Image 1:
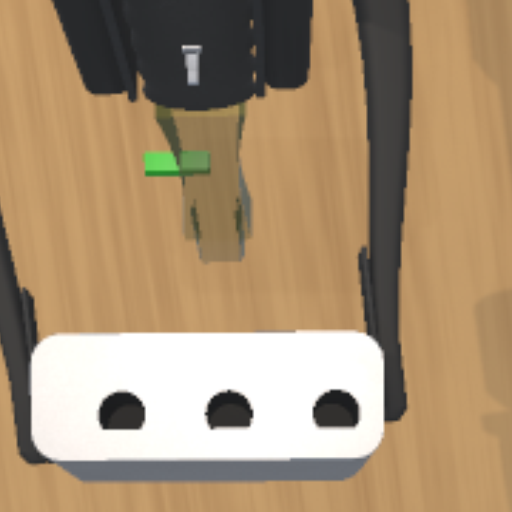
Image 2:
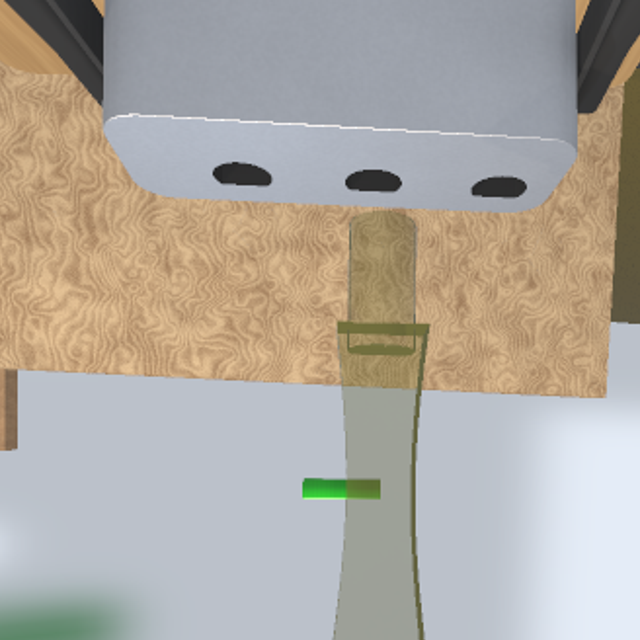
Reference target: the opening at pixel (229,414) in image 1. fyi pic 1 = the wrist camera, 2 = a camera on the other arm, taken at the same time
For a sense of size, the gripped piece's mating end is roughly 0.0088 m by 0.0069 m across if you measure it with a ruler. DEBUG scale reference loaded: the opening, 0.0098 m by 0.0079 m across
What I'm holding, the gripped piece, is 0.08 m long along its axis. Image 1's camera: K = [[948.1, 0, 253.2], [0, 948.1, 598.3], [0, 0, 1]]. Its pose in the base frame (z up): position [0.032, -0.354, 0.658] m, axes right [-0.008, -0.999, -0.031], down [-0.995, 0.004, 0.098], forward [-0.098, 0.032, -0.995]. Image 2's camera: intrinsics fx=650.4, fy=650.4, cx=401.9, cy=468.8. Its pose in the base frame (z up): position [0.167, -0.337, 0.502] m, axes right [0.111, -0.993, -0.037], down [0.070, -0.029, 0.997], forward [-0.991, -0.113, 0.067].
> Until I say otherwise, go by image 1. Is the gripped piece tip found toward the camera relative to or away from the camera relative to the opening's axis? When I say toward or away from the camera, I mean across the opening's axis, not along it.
Away
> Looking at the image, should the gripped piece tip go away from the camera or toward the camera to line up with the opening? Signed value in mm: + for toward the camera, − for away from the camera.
+27.0
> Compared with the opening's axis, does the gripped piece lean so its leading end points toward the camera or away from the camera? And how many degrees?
0 degrees
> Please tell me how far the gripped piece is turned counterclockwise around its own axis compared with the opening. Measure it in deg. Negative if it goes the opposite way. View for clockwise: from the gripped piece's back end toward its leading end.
0
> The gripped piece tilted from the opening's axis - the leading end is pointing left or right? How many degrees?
Right, 1 degree
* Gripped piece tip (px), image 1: (221, 249)
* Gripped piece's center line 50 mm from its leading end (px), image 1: (202, 111)
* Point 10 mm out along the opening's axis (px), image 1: (227, 403)
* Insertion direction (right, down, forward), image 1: [0.00, 0.01, 1.00]
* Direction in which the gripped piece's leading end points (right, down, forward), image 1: [0.02, 0.00, 1.00]
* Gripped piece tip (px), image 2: (382, 224)
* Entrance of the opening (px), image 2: (373, 183)
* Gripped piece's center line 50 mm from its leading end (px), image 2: (378, 609)
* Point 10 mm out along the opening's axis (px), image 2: (373, 240)
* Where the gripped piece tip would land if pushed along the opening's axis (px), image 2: (382, 86)
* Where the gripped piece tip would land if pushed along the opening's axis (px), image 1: (225, 282)
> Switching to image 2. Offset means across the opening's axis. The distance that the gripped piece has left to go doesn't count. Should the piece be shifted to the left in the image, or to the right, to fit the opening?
It should be shifted to the left.
